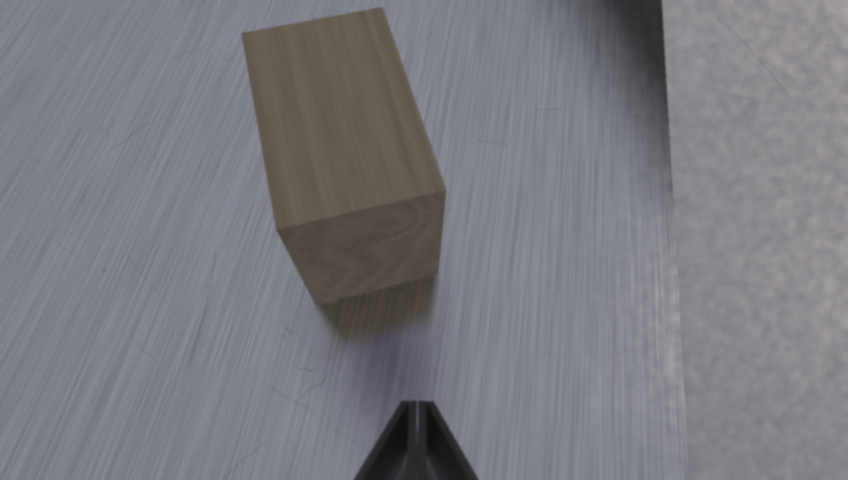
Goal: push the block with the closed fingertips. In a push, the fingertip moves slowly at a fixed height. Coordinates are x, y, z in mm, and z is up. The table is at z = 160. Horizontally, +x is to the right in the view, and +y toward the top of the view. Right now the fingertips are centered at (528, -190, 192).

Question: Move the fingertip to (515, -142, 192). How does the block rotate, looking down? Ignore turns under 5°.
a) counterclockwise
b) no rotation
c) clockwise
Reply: b

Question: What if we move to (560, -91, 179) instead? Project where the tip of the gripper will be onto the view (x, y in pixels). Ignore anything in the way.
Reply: (523, 89)

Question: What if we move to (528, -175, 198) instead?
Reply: (417, 345)

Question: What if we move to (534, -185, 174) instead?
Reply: (440, 415)

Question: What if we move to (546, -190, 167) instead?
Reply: (489, 438)
